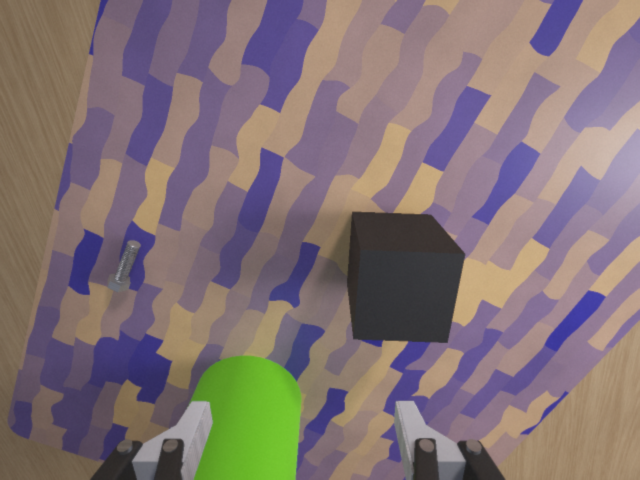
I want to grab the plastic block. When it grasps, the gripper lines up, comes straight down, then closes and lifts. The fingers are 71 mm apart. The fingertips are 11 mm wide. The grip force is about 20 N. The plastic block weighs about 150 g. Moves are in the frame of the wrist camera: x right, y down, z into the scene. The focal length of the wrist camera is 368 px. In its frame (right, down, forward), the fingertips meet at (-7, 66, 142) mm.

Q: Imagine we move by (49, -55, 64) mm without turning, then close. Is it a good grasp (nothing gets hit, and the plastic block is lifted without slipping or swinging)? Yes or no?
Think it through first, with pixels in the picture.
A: Open fingertips: (332, 260) and (459, 258)
Their height above the table: 37 mm
Way in: clear.
The fingers overlap it by 25 mm from their tips.
Width at the pads: 50 mm
Once gripped, the pads press on it head-on.
Weight: about 150 g
Center of mass: (395, 271), 10 mm horizontally from the middle of where it's gripped
The pads can hold that.
Answer: Yes

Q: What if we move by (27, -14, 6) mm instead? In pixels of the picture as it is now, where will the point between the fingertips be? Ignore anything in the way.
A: (370, 370)

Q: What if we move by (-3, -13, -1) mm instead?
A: (295, 380)

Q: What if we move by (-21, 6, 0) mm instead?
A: (247, 427)
